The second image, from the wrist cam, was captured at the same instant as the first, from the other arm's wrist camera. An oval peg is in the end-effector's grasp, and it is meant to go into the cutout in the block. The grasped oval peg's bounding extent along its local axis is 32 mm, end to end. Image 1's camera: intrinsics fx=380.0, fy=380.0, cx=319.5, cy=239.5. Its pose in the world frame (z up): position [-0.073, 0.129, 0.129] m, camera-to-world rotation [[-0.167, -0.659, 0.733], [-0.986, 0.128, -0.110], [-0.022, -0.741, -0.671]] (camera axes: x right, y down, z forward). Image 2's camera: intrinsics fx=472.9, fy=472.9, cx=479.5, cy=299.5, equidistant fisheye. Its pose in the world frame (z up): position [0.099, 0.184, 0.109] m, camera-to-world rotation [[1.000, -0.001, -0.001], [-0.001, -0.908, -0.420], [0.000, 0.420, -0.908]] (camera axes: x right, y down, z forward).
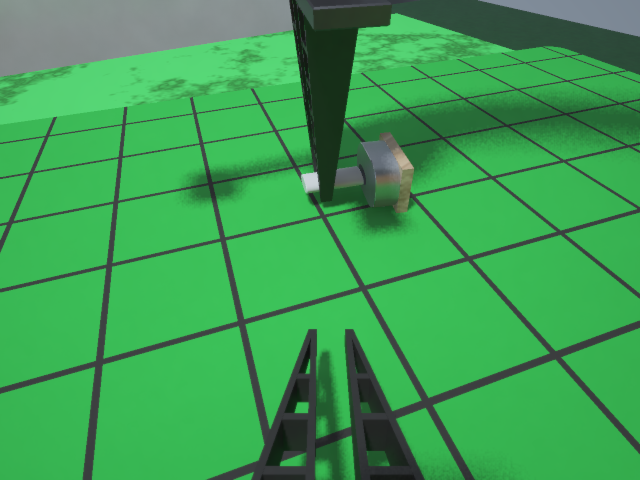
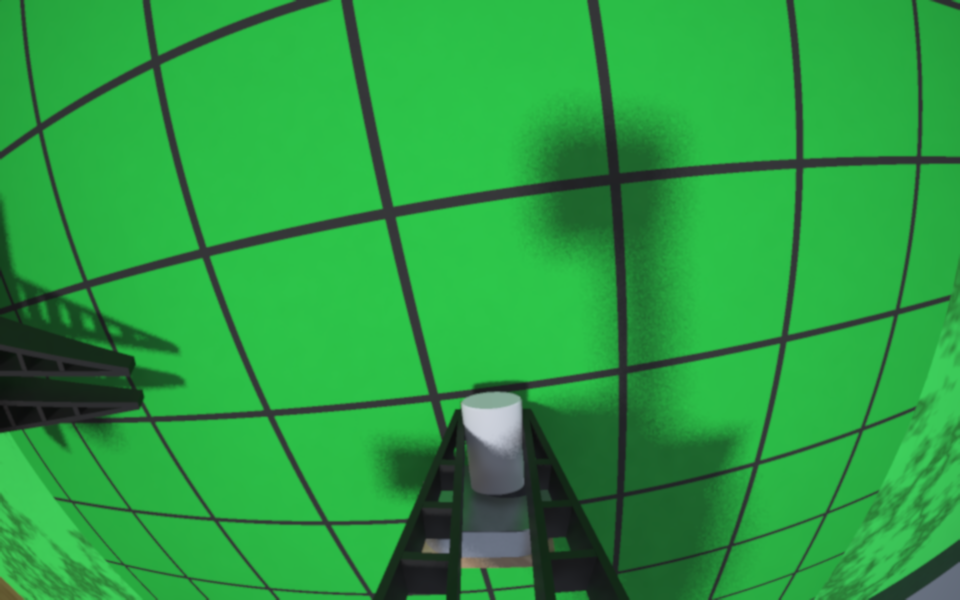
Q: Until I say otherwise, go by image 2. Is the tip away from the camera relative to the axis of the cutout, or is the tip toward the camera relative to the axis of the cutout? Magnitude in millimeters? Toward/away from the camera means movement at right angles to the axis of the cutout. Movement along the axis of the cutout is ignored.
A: toward, 2 mm
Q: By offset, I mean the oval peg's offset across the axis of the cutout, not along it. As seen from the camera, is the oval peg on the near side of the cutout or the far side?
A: near
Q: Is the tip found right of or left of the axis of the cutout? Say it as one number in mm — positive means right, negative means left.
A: -3
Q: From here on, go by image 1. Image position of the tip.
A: (359, 175)
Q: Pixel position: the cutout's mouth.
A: (362, 174)
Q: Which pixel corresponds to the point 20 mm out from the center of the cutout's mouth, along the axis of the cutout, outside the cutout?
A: (328, 178)
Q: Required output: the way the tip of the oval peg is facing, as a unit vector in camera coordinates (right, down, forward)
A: [0.97, -0.18, 0.16]
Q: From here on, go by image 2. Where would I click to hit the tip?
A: (497, 485)
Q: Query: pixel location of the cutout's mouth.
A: (507, 486)
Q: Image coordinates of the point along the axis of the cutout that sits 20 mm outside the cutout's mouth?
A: (510, 438)
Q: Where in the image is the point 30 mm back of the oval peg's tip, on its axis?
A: (491, 407)
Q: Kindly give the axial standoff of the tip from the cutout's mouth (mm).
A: 2 mm
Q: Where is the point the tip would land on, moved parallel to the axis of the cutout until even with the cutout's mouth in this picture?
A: (497, 491)
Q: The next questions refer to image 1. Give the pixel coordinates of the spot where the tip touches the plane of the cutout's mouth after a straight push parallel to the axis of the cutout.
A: (363, 174)
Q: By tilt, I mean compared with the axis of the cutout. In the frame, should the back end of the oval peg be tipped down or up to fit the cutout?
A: up
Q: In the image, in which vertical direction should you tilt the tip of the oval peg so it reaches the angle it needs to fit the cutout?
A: Down
